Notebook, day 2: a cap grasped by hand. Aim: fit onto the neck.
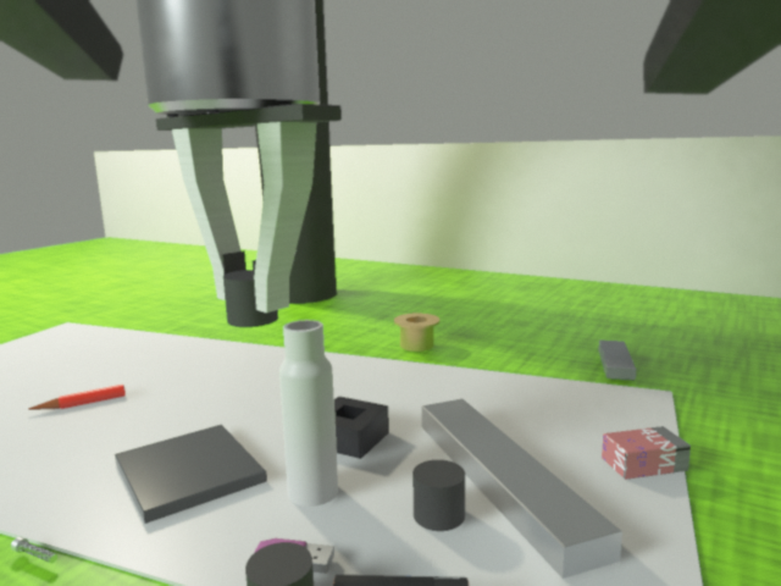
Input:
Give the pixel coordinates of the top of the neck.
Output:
x=303, y=325
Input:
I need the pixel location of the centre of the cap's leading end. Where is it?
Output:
x=253, y=320
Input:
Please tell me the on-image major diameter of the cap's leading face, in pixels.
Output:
52 px
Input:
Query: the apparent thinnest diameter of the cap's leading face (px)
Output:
14 px
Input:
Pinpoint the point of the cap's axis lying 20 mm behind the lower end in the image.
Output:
x=249, y=279
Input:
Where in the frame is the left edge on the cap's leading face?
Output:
x=227, y=322
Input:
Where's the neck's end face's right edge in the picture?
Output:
x=323, y=323
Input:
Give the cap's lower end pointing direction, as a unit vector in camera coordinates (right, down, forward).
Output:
[0.03, 0.97, 0.24]
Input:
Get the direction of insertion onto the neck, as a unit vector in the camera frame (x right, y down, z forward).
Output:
[0.02, 0.97, 0.24]
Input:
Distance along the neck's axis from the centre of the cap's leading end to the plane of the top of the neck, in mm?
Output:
1 mm
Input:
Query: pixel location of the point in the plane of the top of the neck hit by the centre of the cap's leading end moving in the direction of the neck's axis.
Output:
x=253, y=323
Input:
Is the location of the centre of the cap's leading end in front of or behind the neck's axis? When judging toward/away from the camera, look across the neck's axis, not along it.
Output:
Behind
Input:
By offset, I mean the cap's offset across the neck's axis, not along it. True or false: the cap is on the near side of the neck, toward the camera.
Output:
False
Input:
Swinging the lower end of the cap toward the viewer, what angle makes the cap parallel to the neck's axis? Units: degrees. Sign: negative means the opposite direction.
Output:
0
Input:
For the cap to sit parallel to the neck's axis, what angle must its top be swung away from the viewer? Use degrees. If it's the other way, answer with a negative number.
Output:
0
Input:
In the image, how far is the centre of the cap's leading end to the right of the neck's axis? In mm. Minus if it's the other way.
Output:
-23
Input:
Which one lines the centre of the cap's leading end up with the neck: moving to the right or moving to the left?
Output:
Right
